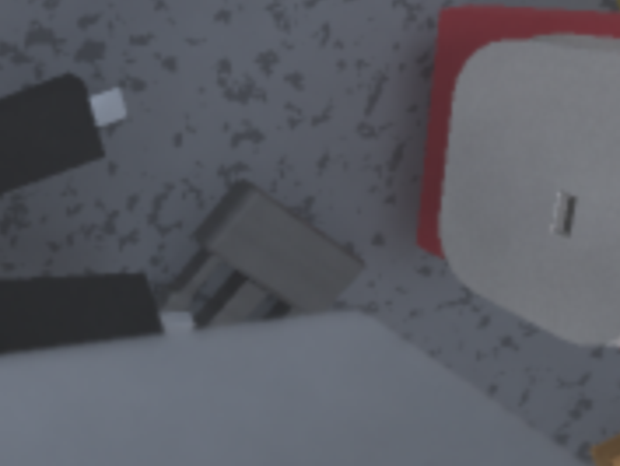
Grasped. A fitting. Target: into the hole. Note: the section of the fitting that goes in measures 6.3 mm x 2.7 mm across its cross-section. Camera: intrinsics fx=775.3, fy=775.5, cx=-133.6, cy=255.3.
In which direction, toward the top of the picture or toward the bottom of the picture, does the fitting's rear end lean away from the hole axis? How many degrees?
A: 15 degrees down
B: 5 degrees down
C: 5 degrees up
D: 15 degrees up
C
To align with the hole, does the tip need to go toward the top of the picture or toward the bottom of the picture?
up
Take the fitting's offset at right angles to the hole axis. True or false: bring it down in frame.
False
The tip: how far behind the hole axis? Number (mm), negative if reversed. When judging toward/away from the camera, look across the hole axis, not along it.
4.4
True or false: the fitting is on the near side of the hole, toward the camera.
False
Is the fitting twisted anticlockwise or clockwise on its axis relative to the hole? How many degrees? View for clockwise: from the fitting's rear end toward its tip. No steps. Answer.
clockwise, 30 degrees
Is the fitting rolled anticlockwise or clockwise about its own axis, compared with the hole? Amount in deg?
clockwise, 30 degrees
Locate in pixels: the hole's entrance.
(563, 215)
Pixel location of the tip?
(186, 328)
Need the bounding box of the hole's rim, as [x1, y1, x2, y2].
[552, 192, 575, 238]
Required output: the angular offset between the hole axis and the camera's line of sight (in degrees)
51 degrees
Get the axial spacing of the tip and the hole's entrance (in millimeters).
57.8 mm
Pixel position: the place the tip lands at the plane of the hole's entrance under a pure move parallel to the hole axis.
(554, 280)
